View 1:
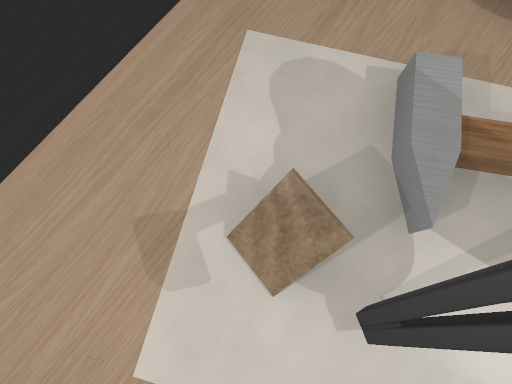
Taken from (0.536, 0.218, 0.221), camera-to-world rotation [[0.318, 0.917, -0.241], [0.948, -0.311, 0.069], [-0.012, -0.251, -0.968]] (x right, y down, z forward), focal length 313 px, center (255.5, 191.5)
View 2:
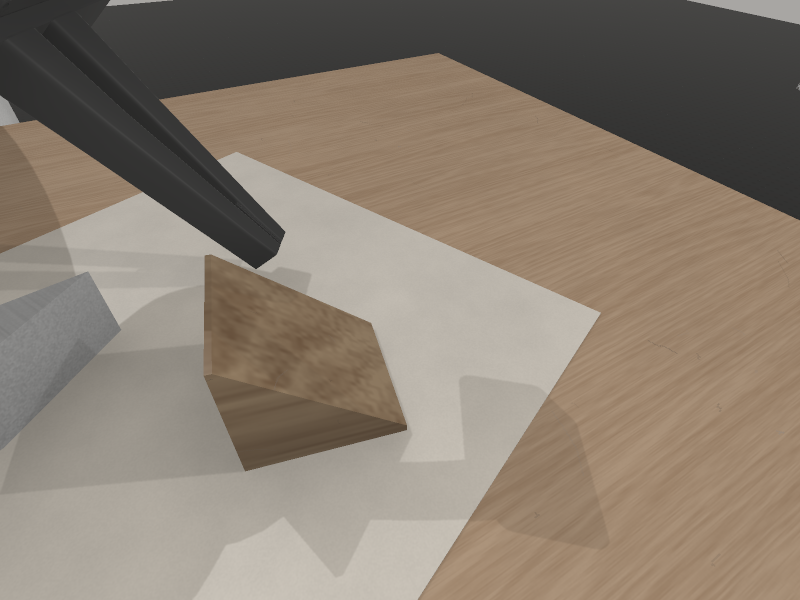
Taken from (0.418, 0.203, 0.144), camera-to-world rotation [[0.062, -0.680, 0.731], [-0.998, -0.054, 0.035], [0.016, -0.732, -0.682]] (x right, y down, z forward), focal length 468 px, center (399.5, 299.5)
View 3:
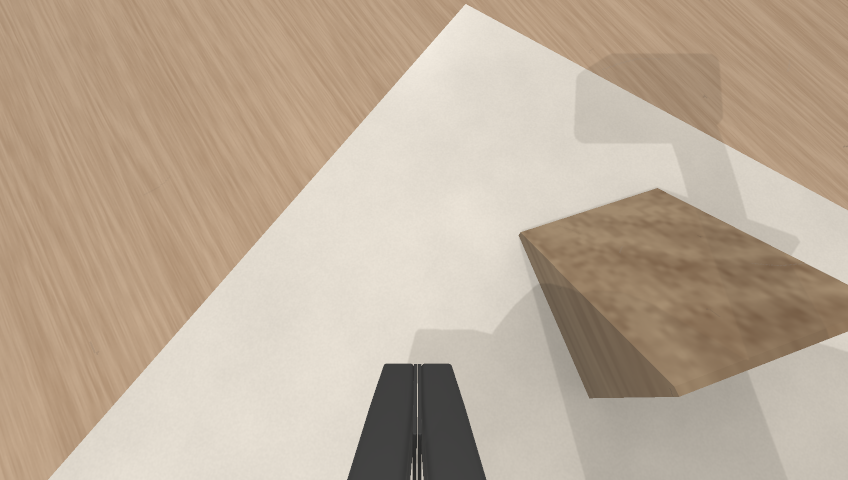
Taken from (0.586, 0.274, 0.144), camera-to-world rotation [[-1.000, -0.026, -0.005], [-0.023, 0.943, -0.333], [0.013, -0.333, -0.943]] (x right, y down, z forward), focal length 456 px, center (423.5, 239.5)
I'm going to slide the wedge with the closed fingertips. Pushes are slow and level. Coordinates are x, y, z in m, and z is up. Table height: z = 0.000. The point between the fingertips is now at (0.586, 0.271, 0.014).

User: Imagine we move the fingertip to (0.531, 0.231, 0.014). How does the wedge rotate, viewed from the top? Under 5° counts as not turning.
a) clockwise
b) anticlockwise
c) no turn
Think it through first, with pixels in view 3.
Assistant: The push goes from (417, 386) to (606, 254).
In view 3, it goes mostly right.
The center of mass is at (662, 299). Projected to the push's height, it's at (656, 301).
The push's line passes above the center of mass.
Pushing right, above the center of mass, turns it clockwise.
Answer: a

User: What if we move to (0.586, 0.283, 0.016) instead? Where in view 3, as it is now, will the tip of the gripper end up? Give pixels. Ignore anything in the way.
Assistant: (416, 436)

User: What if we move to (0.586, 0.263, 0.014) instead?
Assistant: (418, 359)

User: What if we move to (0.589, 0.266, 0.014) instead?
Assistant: (409, 368)

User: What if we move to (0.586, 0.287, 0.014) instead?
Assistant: (415, 452)
